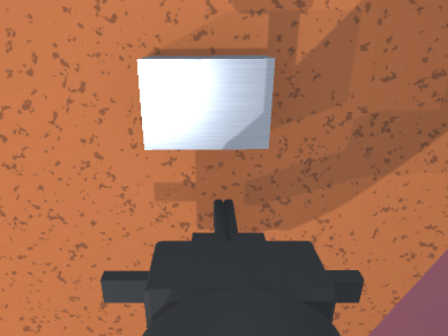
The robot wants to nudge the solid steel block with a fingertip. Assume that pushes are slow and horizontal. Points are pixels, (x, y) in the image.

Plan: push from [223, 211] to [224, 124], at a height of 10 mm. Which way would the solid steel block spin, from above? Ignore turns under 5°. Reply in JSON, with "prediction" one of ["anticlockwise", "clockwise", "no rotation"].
{"prediction": "anticlockwise"}

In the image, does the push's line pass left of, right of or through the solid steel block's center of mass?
Right of it

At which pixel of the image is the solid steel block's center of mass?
[206, 101]

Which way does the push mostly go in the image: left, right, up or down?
up
